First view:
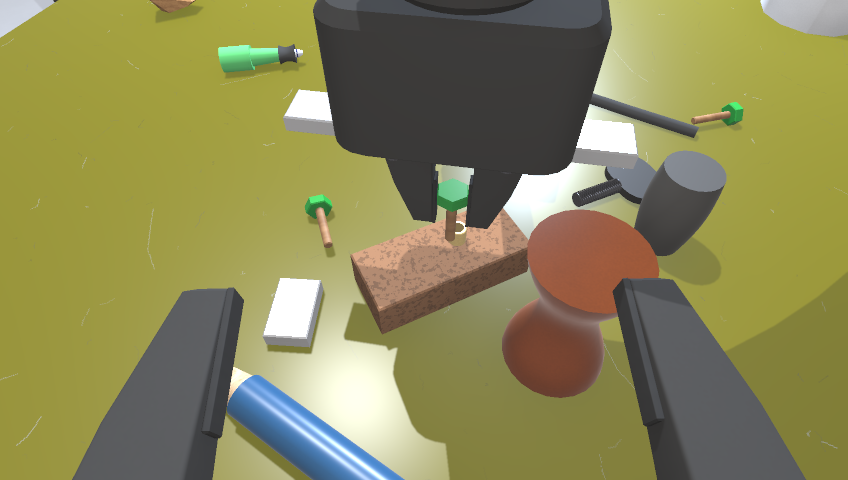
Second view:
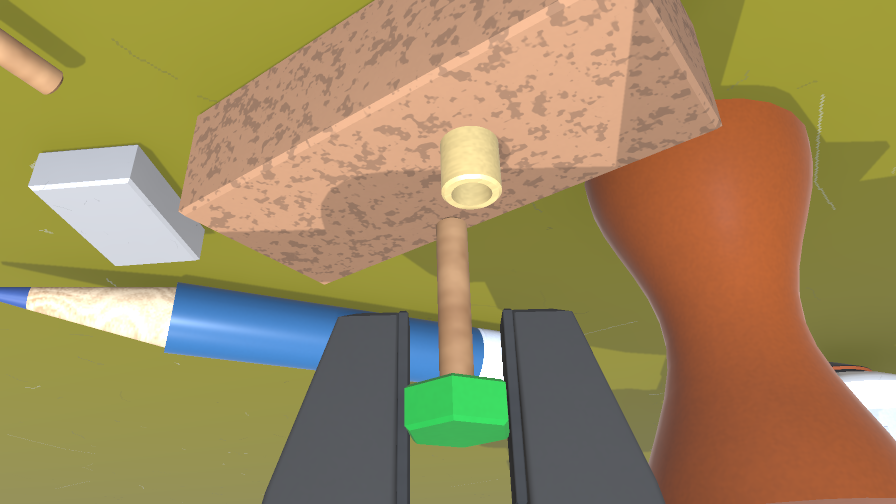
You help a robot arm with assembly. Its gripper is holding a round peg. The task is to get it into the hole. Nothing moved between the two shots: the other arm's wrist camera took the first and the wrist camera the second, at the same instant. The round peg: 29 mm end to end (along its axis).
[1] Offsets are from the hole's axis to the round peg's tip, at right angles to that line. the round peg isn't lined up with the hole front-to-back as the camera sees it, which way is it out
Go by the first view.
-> forward, toward the camera

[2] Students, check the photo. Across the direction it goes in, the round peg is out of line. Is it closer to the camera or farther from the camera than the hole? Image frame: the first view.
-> Closer

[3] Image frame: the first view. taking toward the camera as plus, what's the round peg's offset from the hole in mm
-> +6 mm

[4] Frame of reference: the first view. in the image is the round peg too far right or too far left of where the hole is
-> too far left

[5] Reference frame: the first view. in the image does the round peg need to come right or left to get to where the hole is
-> right

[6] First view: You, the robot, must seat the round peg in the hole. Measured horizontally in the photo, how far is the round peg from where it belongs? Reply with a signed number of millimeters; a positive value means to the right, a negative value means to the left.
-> -3 mm
